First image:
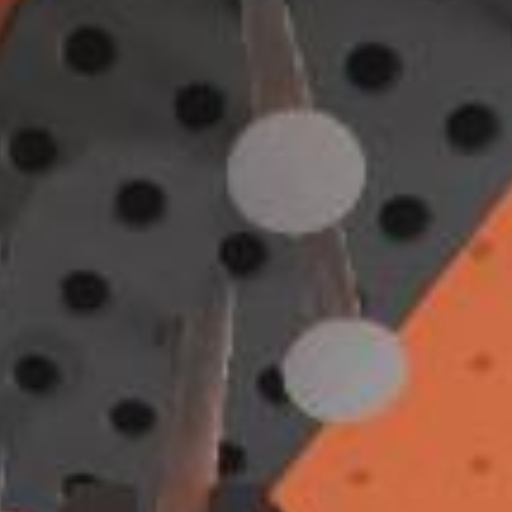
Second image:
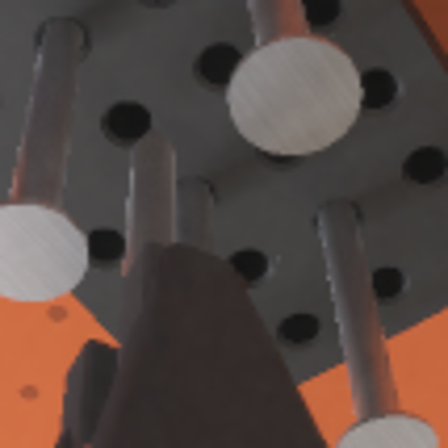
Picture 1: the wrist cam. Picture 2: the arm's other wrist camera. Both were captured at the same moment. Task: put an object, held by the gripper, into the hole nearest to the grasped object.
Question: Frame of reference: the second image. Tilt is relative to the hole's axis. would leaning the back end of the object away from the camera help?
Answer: yes
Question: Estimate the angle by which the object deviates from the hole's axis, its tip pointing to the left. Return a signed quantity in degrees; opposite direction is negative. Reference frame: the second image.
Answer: -1
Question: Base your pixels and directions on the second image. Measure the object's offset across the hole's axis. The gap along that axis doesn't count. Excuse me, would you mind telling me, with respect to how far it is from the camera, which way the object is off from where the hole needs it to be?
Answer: Too near the camera
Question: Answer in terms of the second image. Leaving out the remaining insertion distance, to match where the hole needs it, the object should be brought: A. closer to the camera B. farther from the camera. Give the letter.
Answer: B
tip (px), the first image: [217, 258]
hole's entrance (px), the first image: [241, 256]
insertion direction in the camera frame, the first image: [0.00, -0.66, 0.75]
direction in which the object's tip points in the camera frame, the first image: [0.10, -0.70, 0.71]
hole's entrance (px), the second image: [129, 124]
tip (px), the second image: [154, 129]
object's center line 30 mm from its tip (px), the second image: [150, 238]
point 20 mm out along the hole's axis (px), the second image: [125, 205]
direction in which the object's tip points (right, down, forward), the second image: [0.03, -0.34, 0.94]
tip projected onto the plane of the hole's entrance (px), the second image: [154, 111]
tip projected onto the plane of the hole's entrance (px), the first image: [216, 241]
